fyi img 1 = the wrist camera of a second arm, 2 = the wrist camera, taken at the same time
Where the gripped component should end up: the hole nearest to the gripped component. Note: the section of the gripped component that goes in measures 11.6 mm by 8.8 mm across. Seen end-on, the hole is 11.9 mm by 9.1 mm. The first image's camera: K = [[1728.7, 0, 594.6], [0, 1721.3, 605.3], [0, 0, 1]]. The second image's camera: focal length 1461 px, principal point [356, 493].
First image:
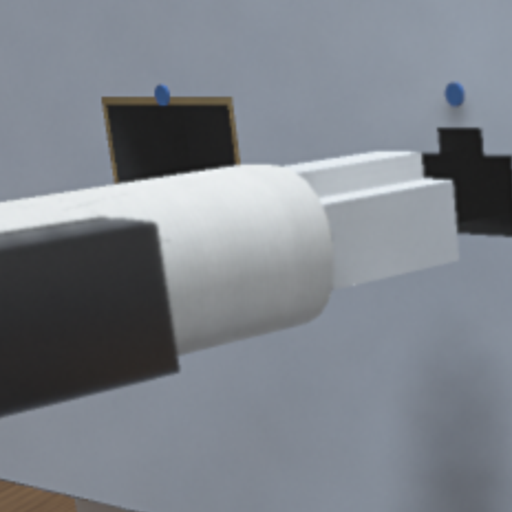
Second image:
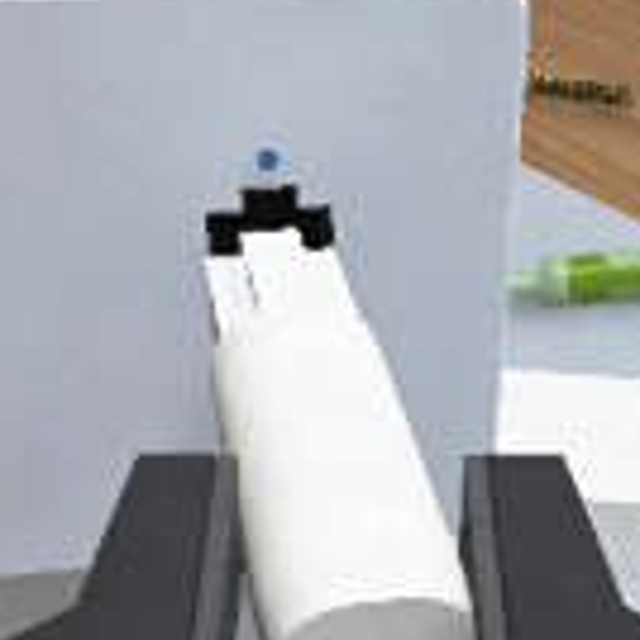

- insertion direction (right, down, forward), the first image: [0.63, -0.31, 0.71]
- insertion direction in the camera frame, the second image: [-0.15, -0.59, 0.79]
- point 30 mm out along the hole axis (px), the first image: [190, 248]
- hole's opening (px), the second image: [270, 242]
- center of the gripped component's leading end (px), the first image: [407, 217]
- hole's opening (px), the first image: [464, 194]
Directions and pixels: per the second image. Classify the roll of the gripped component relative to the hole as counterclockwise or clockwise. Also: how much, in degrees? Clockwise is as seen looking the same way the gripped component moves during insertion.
0.0°
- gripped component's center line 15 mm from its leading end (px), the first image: [275, 244]
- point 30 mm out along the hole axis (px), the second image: [311, 414]
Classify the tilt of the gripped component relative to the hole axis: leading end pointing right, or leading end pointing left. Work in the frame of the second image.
left
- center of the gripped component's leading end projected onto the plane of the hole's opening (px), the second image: [263, 253]
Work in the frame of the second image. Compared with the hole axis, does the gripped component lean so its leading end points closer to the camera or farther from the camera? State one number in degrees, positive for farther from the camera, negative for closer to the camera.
0.0
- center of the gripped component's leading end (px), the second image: [270, 285]
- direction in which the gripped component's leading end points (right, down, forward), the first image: [0.61, -0.31, 0.73]
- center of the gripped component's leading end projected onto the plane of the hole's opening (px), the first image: [460, 206]
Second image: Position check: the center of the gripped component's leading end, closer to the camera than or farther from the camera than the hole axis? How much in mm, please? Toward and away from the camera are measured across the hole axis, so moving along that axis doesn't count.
1.0 mm farther
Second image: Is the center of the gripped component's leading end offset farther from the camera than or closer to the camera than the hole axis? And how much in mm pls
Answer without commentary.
1.0 mm farther
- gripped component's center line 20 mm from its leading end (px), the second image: [303, 401]
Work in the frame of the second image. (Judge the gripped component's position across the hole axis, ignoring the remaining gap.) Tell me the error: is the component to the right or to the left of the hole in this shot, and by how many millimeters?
To the left, 0.9 millimeters
